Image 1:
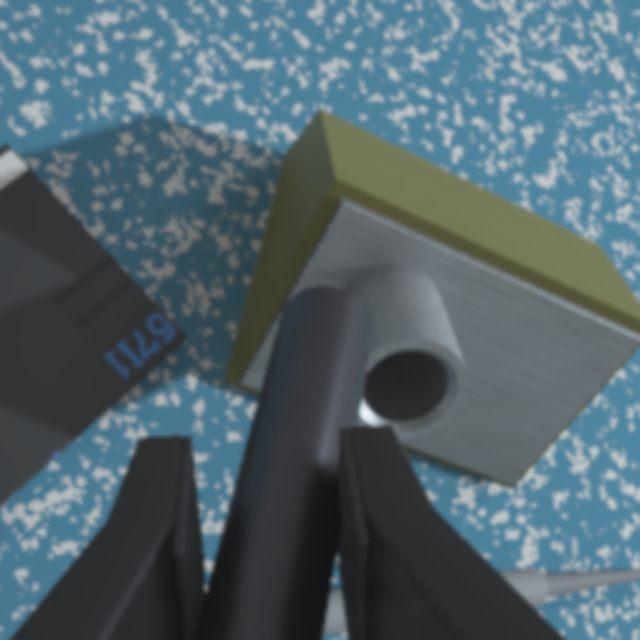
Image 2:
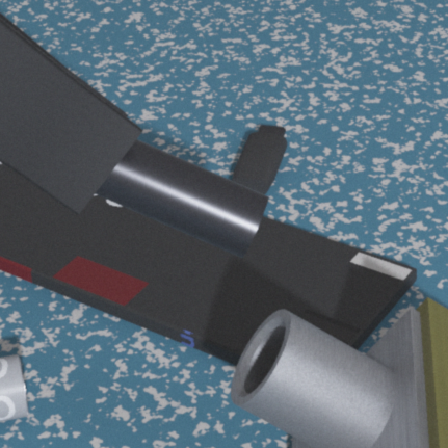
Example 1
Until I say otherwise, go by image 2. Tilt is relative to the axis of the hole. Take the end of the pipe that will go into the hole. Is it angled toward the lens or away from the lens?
Toward the lens
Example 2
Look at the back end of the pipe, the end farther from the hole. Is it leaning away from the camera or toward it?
Away
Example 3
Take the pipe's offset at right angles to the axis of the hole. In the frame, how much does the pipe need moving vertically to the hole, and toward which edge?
22 mm, toward the bottom edge
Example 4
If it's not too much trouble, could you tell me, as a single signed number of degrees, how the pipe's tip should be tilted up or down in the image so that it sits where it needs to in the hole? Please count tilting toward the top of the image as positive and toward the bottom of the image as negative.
-6°
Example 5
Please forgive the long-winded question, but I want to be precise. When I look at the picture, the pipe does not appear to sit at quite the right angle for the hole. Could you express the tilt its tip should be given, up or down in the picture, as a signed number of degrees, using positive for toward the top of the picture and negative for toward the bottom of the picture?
-6°
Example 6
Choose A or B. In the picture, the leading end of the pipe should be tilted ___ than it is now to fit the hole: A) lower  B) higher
A
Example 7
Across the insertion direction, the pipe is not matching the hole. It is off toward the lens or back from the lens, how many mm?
Back from the lens, 12 mm.
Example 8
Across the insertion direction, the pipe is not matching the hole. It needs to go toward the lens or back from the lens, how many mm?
Toward the lens, 12 mm.
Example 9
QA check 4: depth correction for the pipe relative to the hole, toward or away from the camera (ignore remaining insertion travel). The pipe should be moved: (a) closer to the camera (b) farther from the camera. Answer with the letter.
a
